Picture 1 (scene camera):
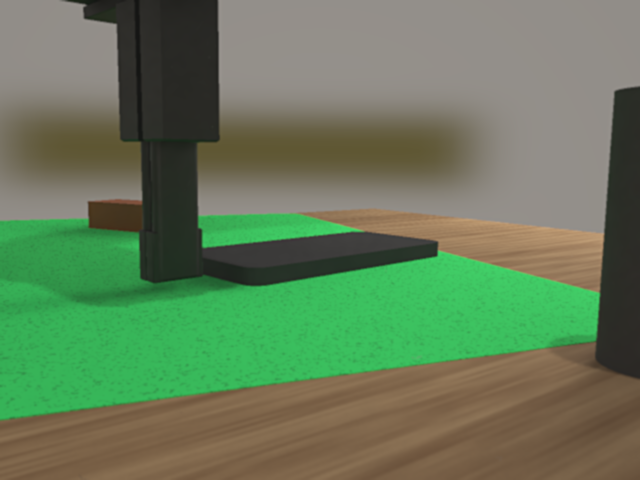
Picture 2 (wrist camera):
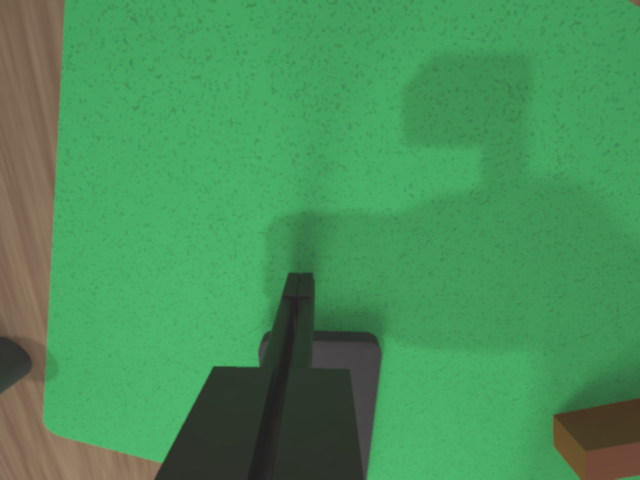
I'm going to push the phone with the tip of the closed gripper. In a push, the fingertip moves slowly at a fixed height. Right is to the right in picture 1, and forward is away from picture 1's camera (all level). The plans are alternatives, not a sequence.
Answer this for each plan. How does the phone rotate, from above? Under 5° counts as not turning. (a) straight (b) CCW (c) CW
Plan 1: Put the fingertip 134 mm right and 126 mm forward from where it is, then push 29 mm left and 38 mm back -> c
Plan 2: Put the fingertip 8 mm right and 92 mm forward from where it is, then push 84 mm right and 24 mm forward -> c
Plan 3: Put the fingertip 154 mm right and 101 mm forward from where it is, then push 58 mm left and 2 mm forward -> b
